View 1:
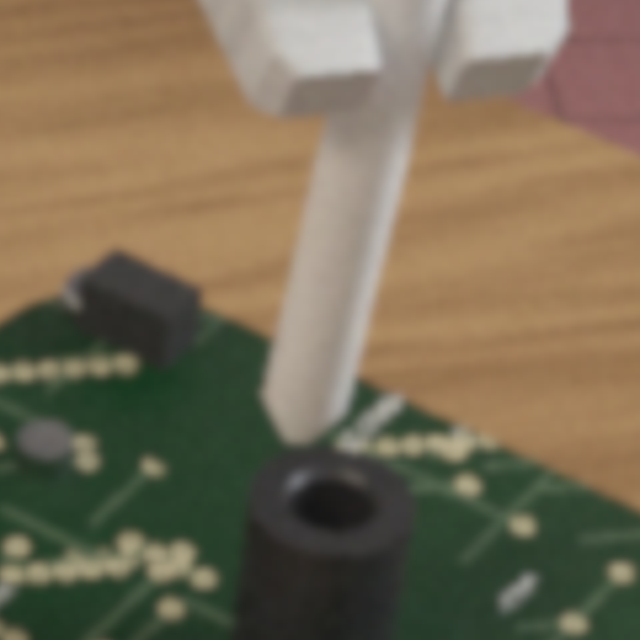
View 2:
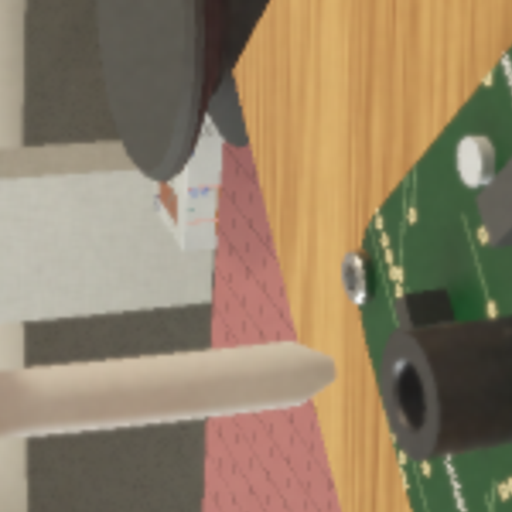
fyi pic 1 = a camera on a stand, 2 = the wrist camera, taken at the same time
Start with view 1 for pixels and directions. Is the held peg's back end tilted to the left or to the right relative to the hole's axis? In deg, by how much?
right, 4°

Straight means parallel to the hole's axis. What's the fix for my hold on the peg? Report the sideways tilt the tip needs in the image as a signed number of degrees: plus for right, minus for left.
4°

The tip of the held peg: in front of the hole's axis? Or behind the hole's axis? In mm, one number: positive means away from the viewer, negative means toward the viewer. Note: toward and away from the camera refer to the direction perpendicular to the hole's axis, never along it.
-1.9

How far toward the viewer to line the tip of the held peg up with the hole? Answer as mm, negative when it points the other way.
-1.9

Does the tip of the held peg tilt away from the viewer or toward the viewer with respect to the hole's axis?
away

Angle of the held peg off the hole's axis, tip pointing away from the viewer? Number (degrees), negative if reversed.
5
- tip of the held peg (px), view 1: (297, 432)
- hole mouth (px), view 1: (332, 500)
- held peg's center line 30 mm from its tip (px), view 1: (378, 85)
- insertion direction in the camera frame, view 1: [-0.03, 0.66, 0.75]
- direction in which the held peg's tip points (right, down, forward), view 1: [-0.08, 0.58, 0.81]
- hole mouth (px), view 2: (408, 396)
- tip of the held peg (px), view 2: (332, 368)
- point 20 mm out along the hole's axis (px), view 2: (186, 430)
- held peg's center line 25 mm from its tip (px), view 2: (34, 401)
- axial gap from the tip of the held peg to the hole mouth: 7.0 mm
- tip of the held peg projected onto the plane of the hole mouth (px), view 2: (407, 357)
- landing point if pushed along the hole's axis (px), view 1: (286, 511)

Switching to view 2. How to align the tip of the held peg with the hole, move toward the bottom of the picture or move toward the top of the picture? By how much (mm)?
down, 3.4 mm

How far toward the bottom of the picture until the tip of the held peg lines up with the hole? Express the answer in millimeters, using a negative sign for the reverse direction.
3.4
